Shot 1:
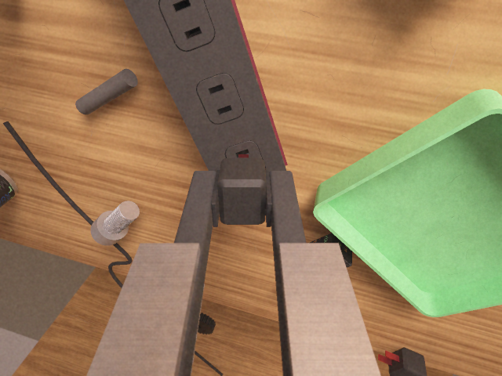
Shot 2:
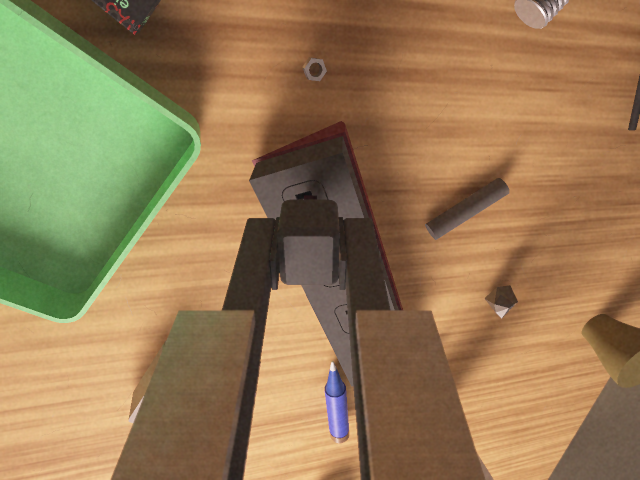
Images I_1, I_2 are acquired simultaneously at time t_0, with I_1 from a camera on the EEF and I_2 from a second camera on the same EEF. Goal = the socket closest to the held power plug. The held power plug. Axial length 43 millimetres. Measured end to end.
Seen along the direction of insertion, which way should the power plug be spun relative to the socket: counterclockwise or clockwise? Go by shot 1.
It should be spun counterclockwise.
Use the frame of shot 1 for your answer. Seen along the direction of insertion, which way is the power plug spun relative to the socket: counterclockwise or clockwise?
It's spun clockwise.
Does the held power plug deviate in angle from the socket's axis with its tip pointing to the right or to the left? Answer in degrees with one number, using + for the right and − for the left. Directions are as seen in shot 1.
+3
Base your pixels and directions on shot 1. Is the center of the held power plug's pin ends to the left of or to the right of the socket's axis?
Left
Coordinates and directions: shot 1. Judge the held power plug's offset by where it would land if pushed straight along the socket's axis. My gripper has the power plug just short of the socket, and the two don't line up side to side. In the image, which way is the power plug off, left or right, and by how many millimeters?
Left, 1.4 mm
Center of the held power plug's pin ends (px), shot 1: (243, 163)
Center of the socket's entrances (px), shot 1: (245, 161)
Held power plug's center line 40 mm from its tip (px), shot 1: (242, 202)
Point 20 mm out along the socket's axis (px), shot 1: (246, 178)
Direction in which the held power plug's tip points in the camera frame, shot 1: [0.00, -0.58, 0.82]
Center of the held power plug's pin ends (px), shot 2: (310, 207)
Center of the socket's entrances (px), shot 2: (308, 206)
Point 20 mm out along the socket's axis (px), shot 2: (305, 228)
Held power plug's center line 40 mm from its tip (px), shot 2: (308, 256)
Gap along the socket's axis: 2.0 mm
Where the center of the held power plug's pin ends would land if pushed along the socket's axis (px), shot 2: (311, 205)
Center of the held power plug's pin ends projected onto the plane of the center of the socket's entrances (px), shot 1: (243, 162)
